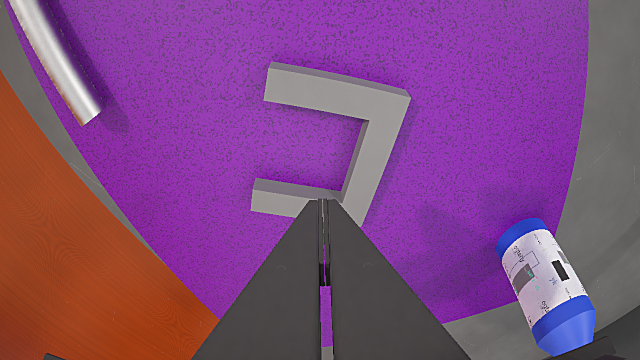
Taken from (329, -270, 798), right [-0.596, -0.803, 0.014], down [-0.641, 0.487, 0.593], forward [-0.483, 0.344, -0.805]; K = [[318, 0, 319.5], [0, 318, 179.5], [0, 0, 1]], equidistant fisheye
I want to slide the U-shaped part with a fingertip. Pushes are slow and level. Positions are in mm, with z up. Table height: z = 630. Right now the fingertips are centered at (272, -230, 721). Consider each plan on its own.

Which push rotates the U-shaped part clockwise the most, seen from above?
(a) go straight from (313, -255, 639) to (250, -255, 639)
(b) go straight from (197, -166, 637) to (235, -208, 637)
(a)

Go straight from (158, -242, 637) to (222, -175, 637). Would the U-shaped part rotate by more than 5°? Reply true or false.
true

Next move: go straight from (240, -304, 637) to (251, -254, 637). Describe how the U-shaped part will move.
It slides, and turns counterclockwise by about 15° (seen from above).

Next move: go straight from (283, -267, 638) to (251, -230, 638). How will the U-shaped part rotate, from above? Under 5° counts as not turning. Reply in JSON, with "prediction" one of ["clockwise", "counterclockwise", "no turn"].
{"prediction": "no turn"}

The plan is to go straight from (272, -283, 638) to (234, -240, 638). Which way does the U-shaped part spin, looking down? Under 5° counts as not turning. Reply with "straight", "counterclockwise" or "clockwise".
clockwise

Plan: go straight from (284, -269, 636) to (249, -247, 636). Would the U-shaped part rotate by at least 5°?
Yes

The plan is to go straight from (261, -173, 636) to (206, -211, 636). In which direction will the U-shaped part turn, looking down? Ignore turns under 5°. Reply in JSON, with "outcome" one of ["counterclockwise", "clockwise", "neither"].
{"outcome": "counterclockwise"}

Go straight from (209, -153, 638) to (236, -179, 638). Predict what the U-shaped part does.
It slides, and turns clockwise by about 10° (seen from above).

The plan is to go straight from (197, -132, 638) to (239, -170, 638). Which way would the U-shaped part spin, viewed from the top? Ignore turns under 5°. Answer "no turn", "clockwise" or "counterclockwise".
clockwise
